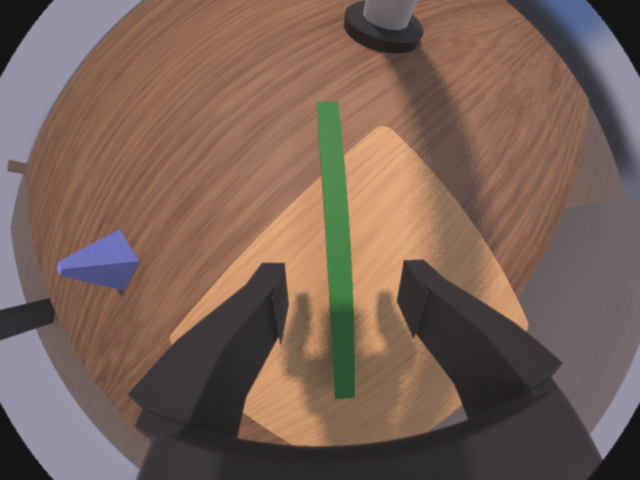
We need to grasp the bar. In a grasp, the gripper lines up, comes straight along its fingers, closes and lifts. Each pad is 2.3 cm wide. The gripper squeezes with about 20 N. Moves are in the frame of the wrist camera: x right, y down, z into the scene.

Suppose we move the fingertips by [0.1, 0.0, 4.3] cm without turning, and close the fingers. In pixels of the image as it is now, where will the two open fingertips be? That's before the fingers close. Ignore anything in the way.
[298, 270] and [379, 269]

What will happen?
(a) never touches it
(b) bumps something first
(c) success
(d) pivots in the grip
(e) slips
a
